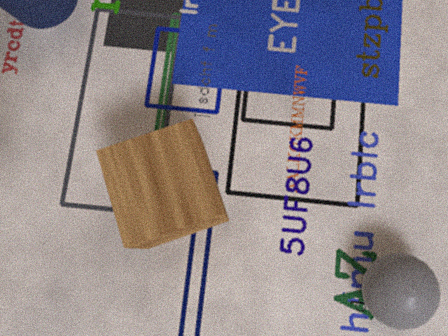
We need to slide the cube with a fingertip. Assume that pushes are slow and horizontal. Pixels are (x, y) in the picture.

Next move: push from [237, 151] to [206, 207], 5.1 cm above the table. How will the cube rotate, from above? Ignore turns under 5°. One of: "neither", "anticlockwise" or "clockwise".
clockwise
